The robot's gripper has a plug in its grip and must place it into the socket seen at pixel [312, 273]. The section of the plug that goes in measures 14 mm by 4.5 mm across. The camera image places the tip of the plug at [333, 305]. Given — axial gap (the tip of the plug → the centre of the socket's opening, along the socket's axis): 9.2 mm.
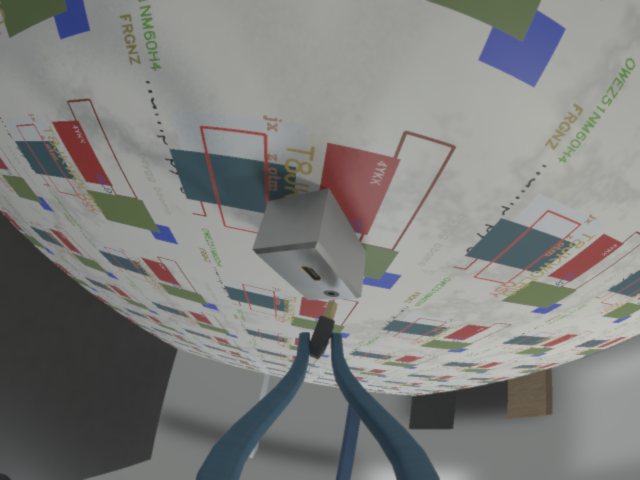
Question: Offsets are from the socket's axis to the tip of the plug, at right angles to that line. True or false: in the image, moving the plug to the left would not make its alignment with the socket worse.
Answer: True
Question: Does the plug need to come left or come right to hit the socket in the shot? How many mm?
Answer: Left, 12.9 mm
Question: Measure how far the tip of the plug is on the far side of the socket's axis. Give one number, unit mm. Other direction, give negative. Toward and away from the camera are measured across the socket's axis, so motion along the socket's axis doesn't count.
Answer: 13.6
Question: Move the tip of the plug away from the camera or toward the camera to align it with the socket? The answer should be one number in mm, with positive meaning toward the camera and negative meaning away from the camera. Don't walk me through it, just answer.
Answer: 13.6
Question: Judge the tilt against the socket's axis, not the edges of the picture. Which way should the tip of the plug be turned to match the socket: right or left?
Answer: Left
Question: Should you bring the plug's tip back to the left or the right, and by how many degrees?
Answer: The left, 10°
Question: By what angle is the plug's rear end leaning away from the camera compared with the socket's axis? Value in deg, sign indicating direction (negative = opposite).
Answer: 3
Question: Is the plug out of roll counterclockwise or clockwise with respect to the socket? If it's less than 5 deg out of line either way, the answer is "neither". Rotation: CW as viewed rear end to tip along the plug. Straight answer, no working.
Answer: clockwise
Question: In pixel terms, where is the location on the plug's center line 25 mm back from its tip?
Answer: [316, 351]
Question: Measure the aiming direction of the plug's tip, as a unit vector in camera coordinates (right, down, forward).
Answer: [0.34, -0.81, 0.47]
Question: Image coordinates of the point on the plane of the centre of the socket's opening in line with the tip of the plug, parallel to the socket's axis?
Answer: [335, 289]
